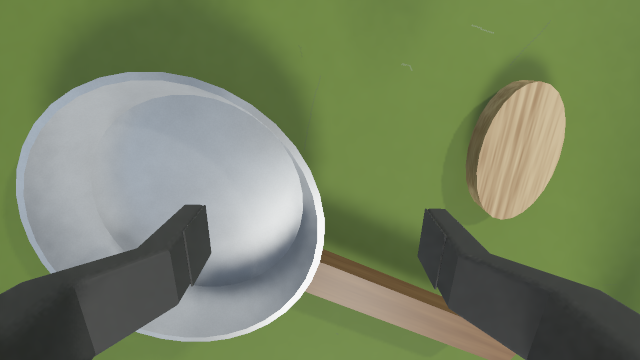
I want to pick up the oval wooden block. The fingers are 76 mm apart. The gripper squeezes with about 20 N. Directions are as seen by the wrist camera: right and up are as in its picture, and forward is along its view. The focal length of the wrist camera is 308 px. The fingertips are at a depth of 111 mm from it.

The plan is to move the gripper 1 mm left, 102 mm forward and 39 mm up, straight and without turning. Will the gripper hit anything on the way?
Yes.

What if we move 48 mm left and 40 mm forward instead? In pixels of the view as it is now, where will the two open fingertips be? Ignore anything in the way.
[140, 216] and [296, 218]

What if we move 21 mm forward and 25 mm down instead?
[226, 279] and [404, 282]

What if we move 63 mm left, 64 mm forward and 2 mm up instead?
[137, 208] and [272, 210]

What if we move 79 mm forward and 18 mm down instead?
[255, 237] and [379, 239]
